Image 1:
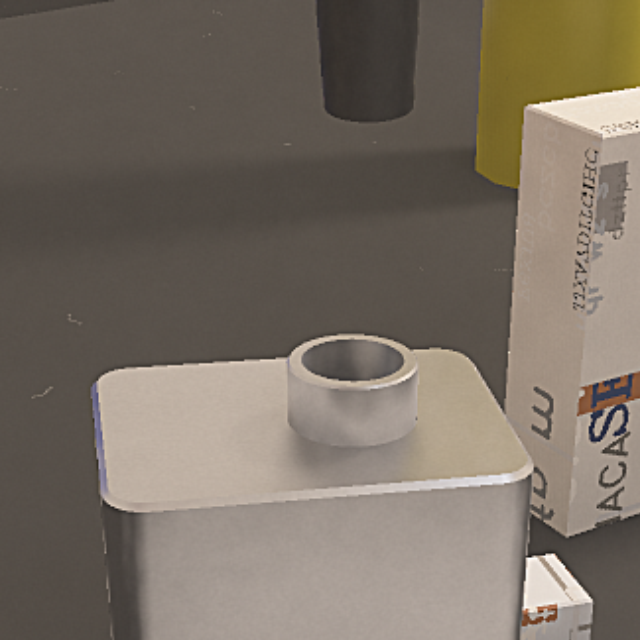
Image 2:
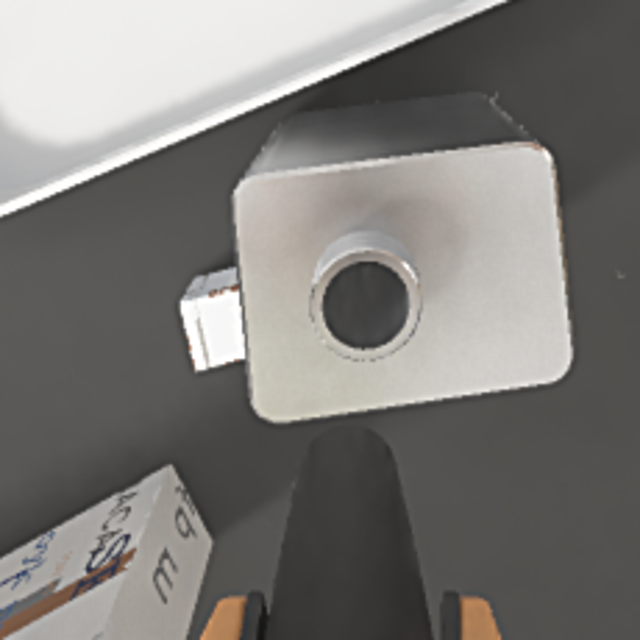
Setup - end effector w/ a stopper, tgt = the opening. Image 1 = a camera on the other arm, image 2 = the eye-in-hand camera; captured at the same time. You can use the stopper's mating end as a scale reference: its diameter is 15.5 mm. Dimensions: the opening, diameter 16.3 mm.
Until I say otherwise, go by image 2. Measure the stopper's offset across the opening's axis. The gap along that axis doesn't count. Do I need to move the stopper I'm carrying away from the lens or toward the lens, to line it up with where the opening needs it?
I need to move it toward the lens.
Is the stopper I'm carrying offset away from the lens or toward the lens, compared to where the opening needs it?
It's offset away from the lens.
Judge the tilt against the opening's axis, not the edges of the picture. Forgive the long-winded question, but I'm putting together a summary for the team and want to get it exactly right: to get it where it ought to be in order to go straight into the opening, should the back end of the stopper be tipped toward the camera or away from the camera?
Away
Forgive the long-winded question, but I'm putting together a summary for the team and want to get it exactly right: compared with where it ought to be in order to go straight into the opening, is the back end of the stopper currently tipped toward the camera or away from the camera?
Toward
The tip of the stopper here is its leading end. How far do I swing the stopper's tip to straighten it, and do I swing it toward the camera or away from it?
6°, toward the camera
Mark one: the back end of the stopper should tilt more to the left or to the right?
left
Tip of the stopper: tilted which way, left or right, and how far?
2° to the left
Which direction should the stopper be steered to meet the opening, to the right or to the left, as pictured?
It should be steered to the right.
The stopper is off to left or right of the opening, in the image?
Left
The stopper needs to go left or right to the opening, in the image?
Right
